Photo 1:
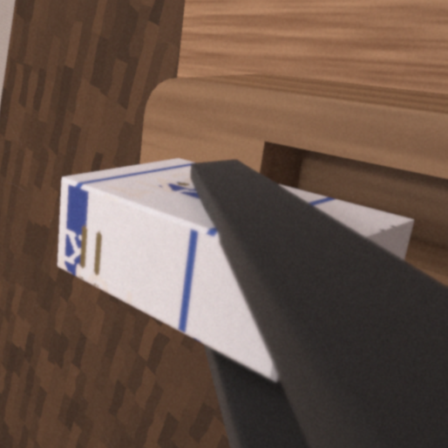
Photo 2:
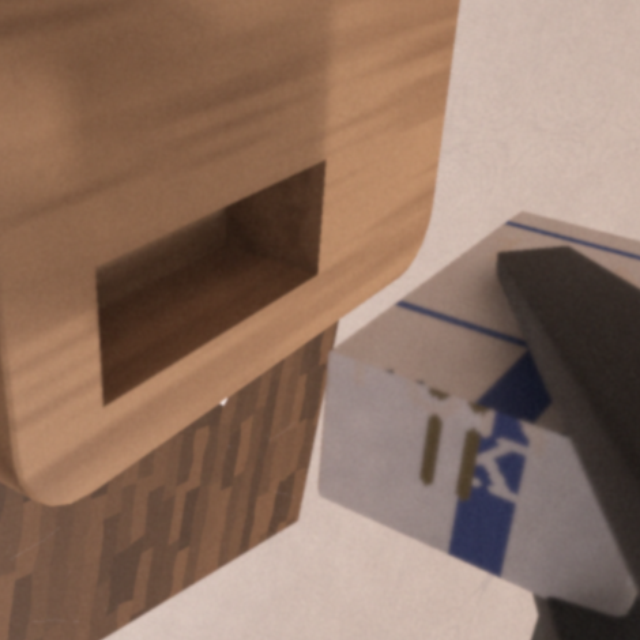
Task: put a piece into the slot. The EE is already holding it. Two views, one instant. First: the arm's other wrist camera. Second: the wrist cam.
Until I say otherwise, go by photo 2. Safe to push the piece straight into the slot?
Yes. It's lined up and straight, so guide it straight in.
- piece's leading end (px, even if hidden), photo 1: (272,229)
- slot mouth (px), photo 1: (355,204)
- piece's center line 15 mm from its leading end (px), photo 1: (213,246)
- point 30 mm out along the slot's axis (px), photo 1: (259,232)
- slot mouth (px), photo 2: (225,271)
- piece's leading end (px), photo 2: (426,336)
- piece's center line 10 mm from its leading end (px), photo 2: (517,367)
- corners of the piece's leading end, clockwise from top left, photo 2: (328,352), (514,215), (495,325), (317,486)
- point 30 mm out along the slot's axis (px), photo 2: (460,351)
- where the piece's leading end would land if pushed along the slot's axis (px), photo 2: (226,268)
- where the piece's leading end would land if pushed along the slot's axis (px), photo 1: (354,205)
